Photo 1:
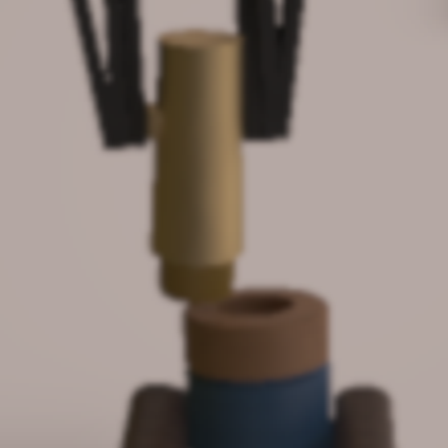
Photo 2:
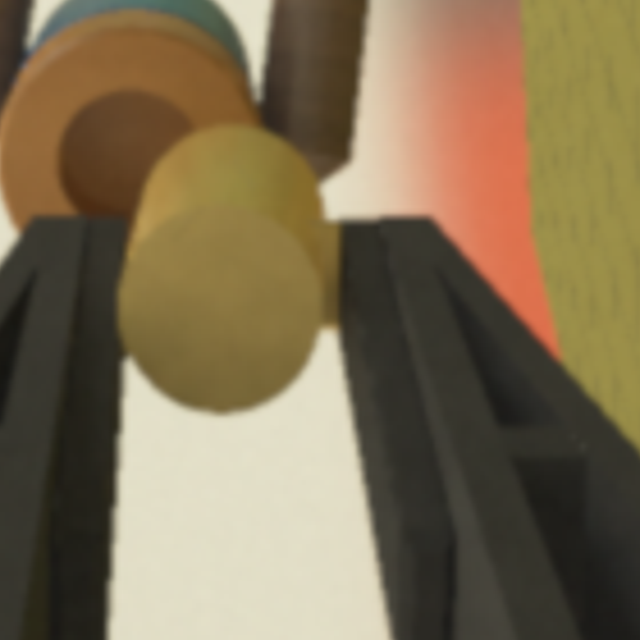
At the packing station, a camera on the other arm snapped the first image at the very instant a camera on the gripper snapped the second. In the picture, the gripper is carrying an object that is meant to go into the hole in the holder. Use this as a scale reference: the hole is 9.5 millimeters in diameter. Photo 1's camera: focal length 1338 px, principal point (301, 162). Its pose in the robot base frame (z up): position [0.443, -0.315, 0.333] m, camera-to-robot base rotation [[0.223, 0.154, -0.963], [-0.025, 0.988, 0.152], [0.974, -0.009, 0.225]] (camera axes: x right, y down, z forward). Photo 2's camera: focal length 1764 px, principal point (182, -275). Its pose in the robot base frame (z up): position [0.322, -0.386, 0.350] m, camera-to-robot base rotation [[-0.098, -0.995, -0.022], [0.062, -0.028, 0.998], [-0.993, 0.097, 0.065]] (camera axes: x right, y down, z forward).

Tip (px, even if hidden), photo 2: (235, 206)
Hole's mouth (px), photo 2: (130, 162)
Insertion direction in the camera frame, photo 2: [0.00, -0.02, 1.00]
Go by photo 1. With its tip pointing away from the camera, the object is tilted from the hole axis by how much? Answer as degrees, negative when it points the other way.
8
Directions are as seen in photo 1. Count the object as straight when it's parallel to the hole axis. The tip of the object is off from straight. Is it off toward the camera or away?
away
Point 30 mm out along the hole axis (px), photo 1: (244, 51)
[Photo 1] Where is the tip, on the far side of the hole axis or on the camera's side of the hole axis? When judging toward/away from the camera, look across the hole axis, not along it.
Far side
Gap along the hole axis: 1.7 mm
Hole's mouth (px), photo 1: (255, 305)
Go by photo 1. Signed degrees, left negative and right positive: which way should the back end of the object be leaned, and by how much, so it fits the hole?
-3°
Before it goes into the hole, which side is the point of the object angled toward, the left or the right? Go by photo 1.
It's angled toward the left.
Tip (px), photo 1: (196, 290)
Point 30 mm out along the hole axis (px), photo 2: (111, 333)
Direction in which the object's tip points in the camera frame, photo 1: [-0.03, 0.96, 0.29]
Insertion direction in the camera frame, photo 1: [0.04, 0.99, 0.17]
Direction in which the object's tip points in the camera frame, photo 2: [0.05, 0.12, 0.99]
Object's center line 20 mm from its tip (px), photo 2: (226, 265)
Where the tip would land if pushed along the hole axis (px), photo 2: (234, 198)
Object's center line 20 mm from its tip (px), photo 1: (198, 128)
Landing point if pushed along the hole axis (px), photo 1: (197, 304)
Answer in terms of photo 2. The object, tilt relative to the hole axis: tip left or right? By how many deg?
Right, 3°
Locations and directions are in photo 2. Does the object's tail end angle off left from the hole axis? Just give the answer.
Yes
